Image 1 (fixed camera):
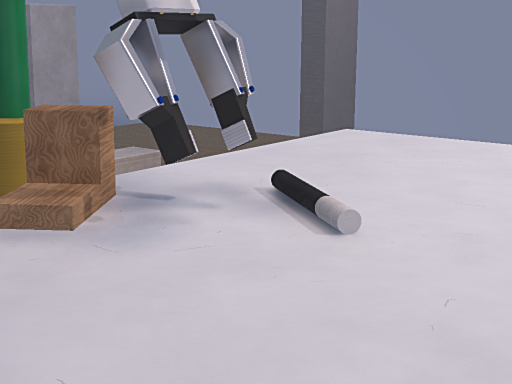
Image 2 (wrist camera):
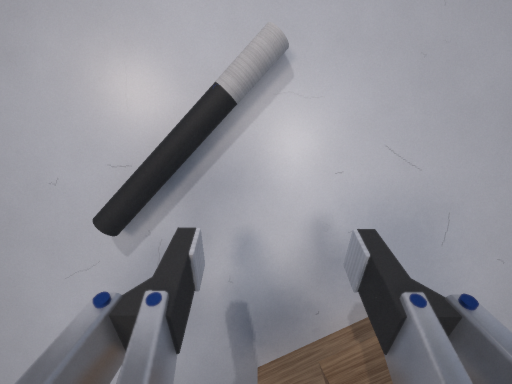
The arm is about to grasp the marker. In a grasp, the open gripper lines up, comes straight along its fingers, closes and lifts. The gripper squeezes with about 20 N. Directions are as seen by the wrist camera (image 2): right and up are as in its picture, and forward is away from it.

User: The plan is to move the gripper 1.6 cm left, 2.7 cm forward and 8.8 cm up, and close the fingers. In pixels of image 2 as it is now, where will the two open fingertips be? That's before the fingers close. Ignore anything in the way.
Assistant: (183, 72) and (300, 73)

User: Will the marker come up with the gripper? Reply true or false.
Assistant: true

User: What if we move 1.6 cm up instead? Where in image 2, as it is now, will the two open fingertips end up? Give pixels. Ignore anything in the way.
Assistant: (203, 209) and (347, 210)

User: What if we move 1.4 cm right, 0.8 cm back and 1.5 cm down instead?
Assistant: (233, 289) and (388, 290)
